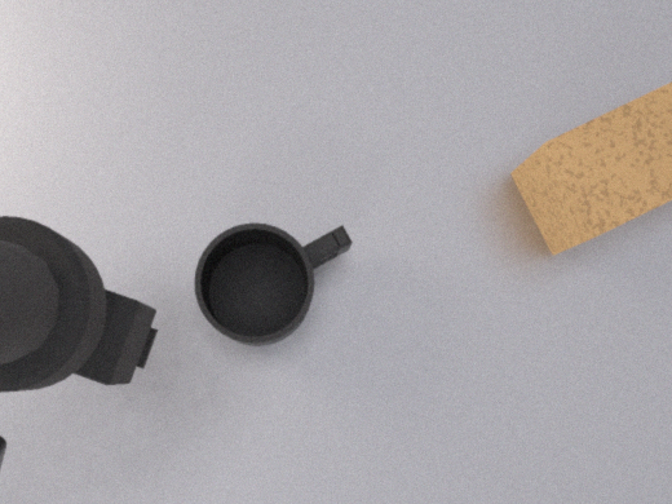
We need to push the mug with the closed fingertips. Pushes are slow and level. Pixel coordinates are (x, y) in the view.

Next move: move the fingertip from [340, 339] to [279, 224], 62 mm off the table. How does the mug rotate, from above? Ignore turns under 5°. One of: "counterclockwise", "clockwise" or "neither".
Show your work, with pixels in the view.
In the view, it goes mostly up.
The center of mass is at [265, 283]. Projected to the push's height, it's at [264, 279].
The push's line passes right of the center of mass.
Pushing up, right of the center of mass, turns it counterclockwise.
Answer: counterclockwise
